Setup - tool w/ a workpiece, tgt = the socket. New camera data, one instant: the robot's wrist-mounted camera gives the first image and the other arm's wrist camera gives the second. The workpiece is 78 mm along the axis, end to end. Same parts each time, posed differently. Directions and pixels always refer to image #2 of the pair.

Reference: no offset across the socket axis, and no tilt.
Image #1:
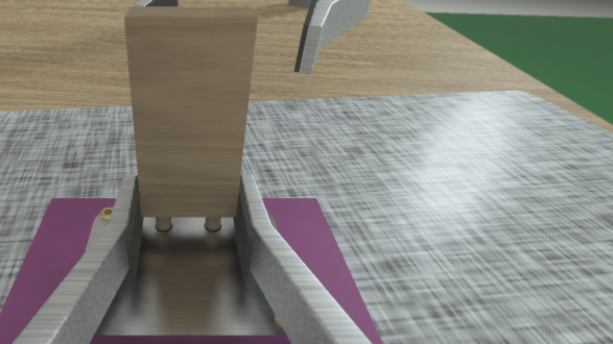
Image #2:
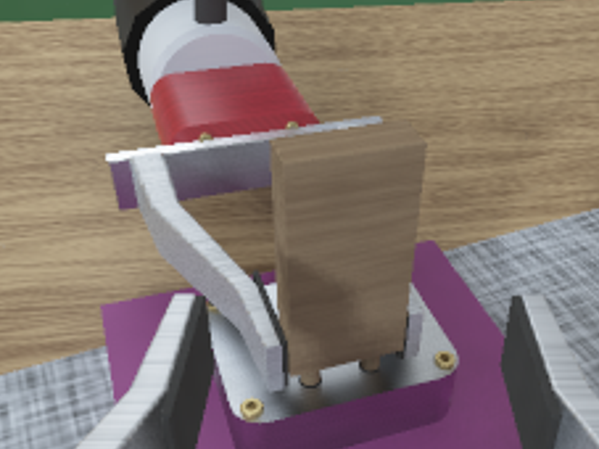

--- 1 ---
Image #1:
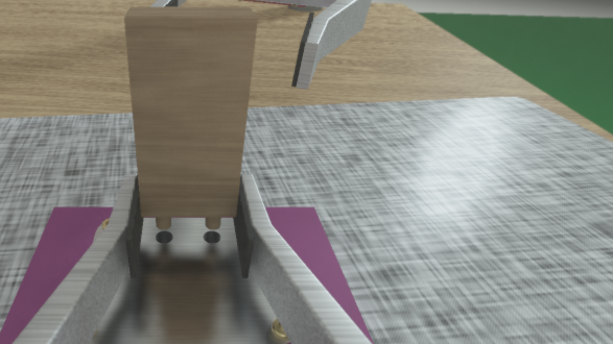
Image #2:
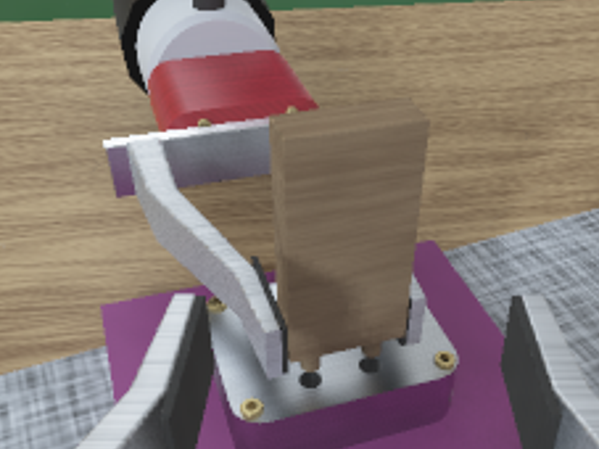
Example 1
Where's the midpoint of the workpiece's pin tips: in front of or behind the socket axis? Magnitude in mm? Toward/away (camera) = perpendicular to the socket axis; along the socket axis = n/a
in front, 0.2 mm
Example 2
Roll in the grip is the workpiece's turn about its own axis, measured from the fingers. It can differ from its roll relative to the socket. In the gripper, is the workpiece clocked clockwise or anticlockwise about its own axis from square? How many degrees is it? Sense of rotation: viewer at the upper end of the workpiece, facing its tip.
0.0°
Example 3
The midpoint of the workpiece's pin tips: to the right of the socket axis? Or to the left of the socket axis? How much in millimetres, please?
0.0 mm
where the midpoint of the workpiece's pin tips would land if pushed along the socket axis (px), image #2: x=340, y=372
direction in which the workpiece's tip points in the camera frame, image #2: [-0.03, 0.75, 0.66]

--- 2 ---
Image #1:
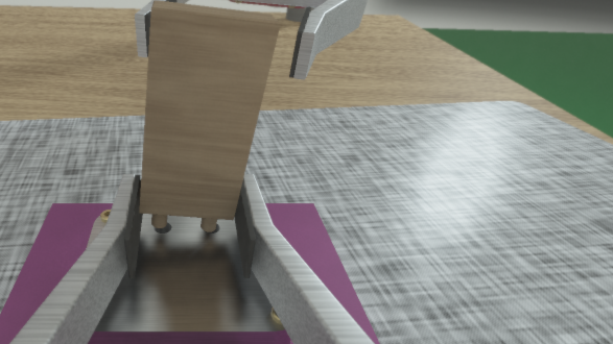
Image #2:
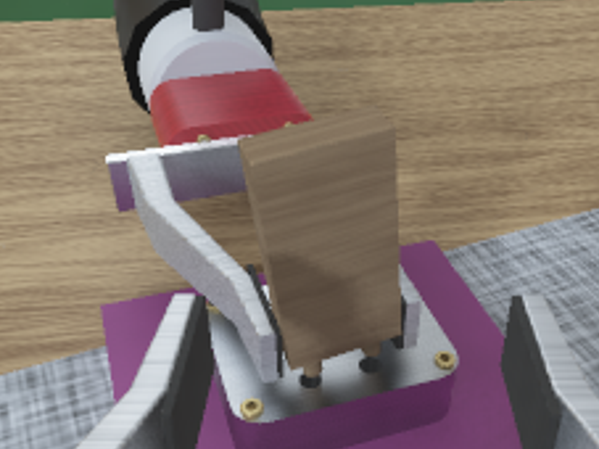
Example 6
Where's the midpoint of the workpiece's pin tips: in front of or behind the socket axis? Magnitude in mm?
behind, 2.4 mm
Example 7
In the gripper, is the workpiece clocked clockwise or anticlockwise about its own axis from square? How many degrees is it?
anticlockwise, 0.9°
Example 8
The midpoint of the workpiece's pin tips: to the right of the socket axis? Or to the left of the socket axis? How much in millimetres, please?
right, 0.5 mm
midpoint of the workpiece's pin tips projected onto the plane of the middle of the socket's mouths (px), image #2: x=342, y=366
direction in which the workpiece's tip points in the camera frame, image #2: [0.07, 0.72, 0.69]

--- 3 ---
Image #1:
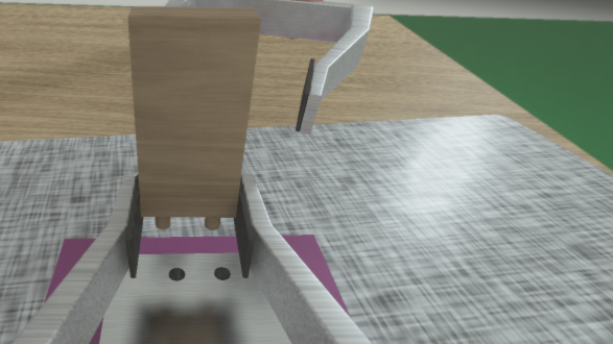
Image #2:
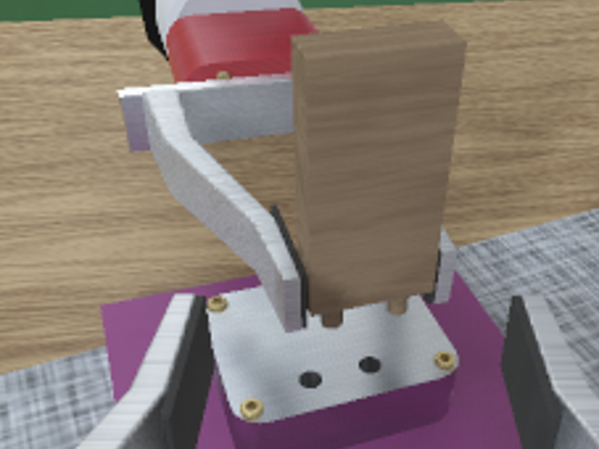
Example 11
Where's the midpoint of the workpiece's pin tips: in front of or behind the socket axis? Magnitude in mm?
in front, 1.1 mm
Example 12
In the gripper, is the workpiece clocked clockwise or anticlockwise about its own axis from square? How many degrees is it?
0.0°
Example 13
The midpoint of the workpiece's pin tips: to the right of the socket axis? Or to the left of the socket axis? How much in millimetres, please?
right, 6.1 mm
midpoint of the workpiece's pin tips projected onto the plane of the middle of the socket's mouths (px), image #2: x=360, y=376
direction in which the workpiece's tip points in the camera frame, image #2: [-0.02, 0.74, 0.67]

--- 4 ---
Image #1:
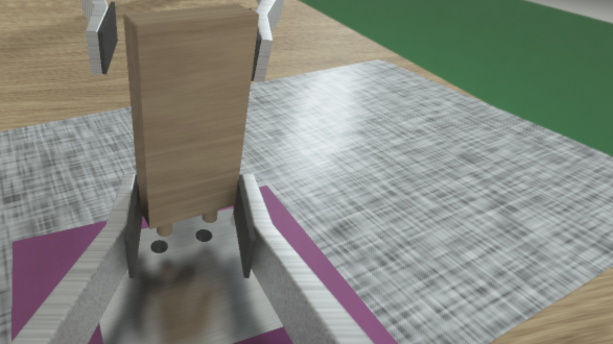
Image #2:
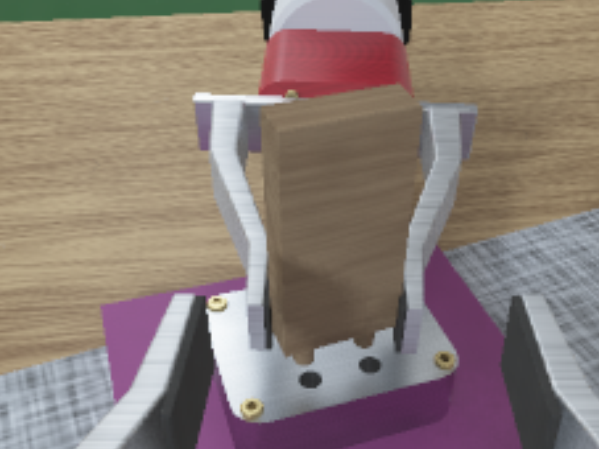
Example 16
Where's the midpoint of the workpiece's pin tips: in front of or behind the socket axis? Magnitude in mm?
behind, 0.1 mm
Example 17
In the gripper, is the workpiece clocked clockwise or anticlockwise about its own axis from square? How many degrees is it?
anticlockwise, 22.9°
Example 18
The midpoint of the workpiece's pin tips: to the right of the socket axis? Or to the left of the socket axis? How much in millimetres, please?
left, 2.1 mm
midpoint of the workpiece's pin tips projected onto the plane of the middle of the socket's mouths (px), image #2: x=333, y=371
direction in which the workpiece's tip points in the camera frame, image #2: [-0.04, 0.74, 0.67]
